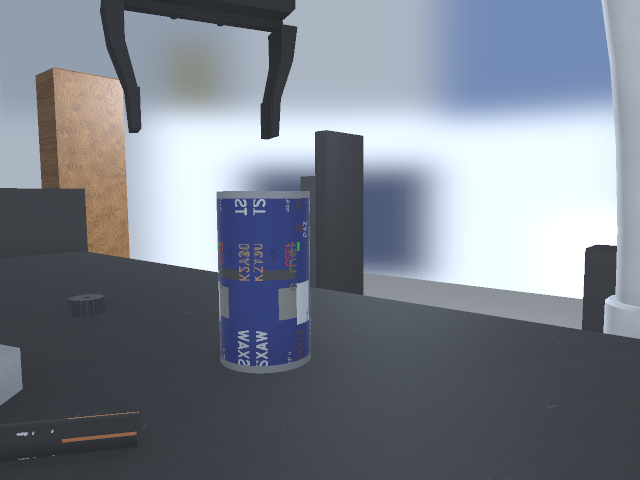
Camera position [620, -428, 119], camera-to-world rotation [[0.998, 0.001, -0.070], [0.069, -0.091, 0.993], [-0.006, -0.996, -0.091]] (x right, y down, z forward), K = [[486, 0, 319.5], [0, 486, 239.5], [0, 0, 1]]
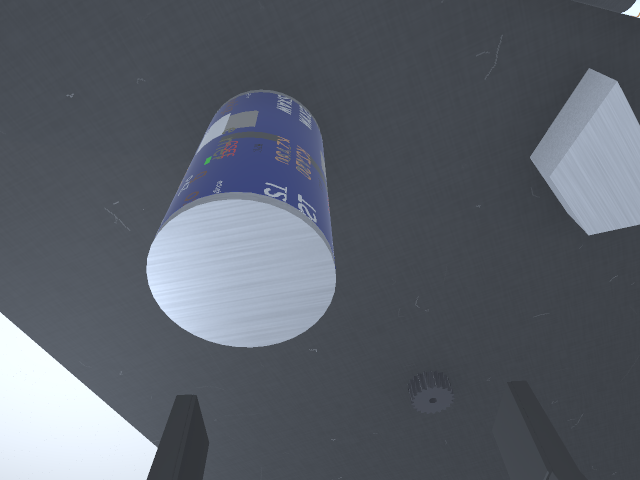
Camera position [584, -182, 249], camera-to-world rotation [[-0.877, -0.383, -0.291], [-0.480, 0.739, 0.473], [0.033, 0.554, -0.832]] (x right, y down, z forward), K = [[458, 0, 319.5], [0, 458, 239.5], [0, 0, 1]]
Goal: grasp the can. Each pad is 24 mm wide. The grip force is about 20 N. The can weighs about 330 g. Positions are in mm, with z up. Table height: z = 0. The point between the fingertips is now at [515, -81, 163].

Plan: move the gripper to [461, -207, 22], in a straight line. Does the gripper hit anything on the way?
Yes

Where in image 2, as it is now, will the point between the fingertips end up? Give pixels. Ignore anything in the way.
[562, 29]

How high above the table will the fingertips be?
22 mm
